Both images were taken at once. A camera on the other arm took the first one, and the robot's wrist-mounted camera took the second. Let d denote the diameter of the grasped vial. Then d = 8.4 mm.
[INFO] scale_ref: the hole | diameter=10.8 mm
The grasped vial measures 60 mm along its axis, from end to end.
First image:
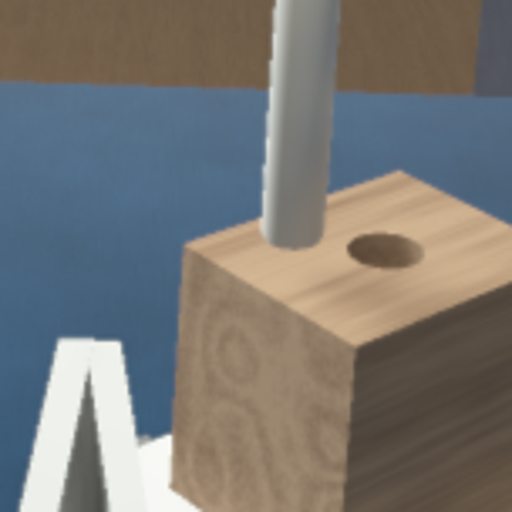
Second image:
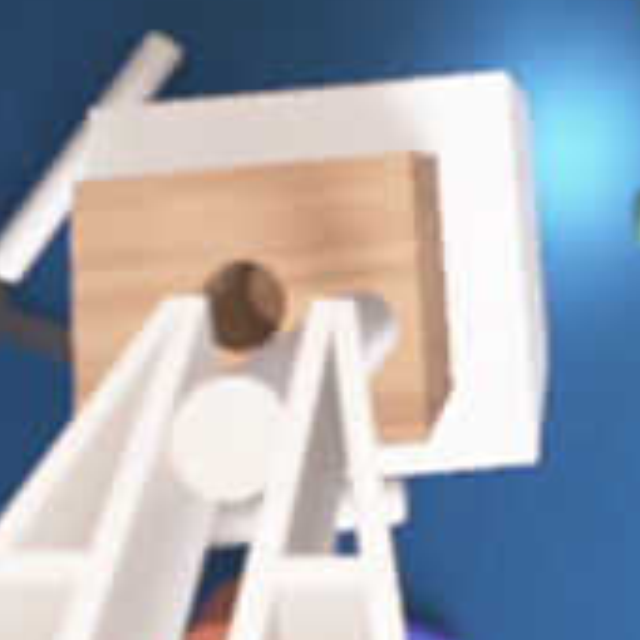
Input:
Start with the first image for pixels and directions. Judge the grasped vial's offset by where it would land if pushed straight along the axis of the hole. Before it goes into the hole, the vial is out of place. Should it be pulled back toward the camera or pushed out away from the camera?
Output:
Pushed out
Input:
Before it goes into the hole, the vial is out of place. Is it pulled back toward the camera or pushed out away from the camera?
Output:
Pulled back
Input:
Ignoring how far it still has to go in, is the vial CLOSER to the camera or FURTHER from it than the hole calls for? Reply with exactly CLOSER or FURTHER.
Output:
CLOSER
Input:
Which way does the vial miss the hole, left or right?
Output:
left
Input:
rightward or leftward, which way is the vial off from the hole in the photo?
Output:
leftward
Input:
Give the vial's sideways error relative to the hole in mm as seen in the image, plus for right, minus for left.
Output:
-13 mm
